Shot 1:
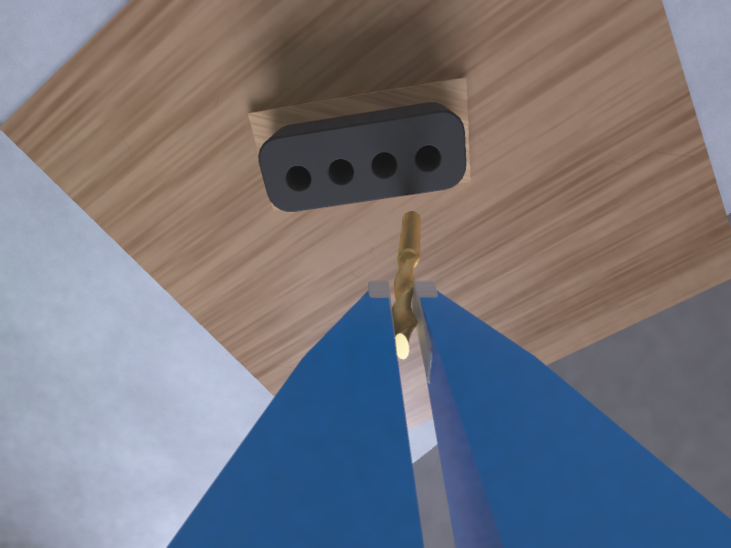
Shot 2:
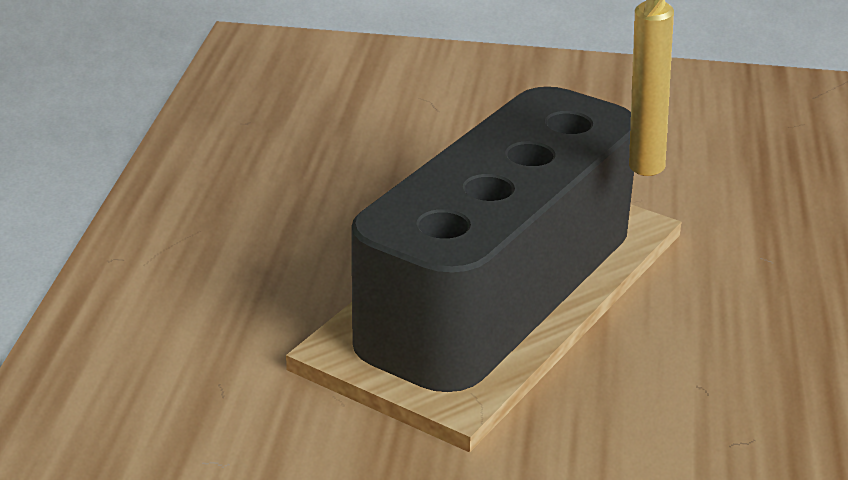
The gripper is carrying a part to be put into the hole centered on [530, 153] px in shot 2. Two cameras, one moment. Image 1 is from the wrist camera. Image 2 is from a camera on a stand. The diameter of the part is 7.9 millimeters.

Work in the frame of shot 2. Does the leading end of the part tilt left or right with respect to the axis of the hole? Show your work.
Leading end at (647, 167)
30 mm back along its center line: (652, 49)
If it were straight, that would be at (661, 42)
The difference has a component of 9.2 px left
At about 4.89 px/mm, that's 9.2 / 4.89 = 1.9 mm
Its back end leans asin(1.9 / 30) = 4° that way, so its leading end points right
=> Right
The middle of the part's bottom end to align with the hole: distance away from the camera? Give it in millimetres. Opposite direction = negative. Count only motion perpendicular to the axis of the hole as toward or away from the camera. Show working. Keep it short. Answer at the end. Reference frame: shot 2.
Shot 2: leading end at (647, 167), hole at (530, 153)
Shot 1: leading end at (411, 219), hole at (384, 165)
Let g be the gap along the axis, d the offset away from shot 2's camera, and s the offset to the right in shot 2
s ≈ 25.7 mm
In shot 2 it looks -1.5 mm out along the axis: 0.87 g + 0.49 d - 0.02 s = -1.5
In shot 1 it looks 7.9 mm across the axis (right is positive): 0.91 d + 0.41 s = 7.9
Solving: g = 0.5 mm, d = -2.9 mm
=> 2.9
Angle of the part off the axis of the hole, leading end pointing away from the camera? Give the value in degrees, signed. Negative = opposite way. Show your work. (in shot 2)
If it were straight, the part would be seen about 60° from end-on
It's seen about 54° from end-on
Its back end leans 60 - 54 = 6° closer to the camera, so its leading end points farther from the camera
=> 6
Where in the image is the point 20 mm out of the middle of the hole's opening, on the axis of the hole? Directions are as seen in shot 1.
(386, 178)
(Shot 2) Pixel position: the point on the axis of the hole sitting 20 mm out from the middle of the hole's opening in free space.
(535, 72)
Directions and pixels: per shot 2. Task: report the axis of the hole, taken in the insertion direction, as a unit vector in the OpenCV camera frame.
[-0.02, 0.84, 0.55]
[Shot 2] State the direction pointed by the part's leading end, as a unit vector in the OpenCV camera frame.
[0.06, 0.78, 0.62]
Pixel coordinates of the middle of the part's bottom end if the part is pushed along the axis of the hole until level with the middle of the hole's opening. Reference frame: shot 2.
(646, 169)
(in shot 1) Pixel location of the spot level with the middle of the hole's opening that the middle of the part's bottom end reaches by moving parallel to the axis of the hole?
(411, 218)
